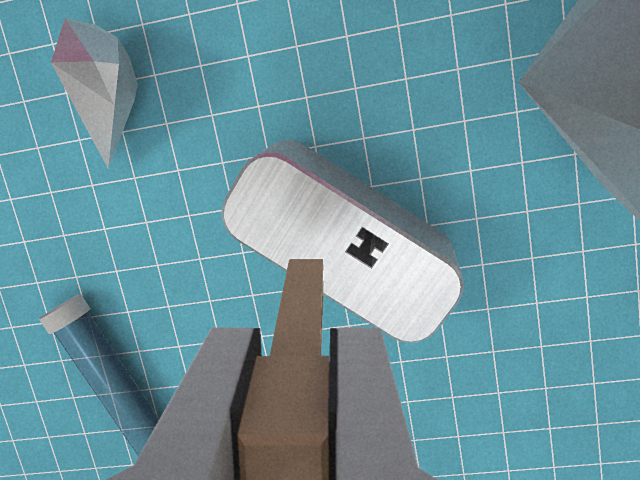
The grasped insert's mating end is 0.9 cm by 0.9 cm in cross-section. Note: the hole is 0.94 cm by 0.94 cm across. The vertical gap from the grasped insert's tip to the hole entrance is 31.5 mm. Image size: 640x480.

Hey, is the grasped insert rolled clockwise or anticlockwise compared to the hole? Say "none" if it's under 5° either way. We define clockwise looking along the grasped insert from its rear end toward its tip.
Anticlockwise

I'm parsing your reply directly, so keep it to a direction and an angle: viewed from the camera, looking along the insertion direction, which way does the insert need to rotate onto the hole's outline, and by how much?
clockwise 32°

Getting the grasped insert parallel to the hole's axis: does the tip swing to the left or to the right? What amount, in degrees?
6° right

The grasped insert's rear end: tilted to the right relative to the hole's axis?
Yes

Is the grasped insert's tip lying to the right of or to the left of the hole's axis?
Left

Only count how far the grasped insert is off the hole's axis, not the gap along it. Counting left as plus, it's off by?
14.4 mm
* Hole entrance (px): (366, 247)
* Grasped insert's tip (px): (306, 274)
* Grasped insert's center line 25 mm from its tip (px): (302, 314)
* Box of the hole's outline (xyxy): [347, 228, 385, 267]
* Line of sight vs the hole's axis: 17°
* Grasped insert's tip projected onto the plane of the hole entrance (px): (320, 241)
